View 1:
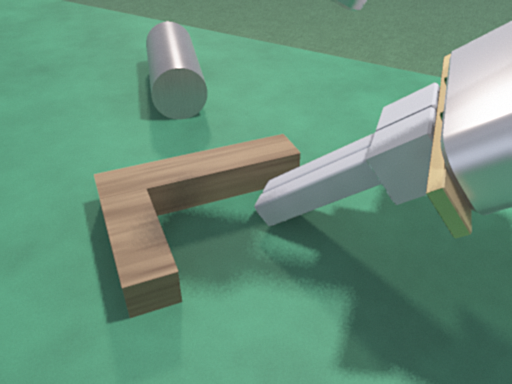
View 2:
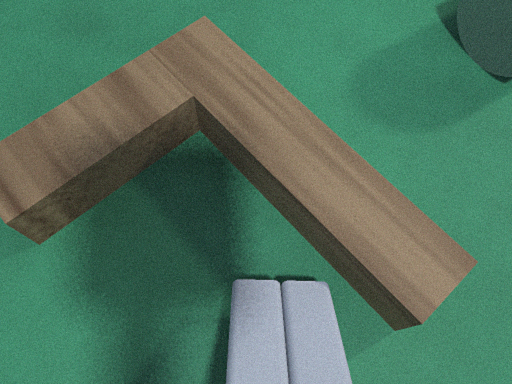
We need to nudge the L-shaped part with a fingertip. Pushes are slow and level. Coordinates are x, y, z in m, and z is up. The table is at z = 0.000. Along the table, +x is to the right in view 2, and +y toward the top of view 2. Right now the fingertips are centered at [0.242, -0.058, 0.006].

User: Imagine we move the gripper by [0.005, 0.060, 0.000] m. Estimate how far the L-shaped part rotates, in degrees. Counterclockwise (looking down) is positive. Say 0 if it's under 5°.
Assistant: 34
